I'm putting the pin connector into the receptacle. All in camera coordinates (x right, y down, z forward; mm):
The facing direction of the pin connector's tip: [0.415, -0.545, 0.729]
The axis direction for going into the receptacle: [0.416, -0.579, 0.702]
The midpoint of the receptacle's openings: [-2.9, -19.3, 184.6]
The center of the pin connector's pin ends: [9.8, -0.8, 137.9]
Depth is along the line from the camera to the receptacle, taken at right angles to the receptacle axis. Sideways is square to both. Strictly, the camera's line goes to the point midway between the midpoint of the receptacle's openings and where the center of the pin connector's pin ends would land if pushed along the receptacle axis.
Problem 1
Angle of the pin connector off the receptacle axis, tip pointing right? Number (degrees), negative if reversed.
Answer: 1.2

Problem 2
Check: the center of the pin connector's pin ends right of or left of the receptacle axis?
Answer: right

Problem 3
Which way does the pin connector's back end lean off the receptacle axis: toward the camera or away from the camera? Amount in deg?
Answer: toward, 2.2°

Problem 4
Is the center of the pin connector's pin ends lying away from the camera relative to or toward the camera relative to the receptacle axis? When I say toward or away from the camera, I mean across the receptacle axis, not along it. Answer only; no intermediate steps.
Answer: toward
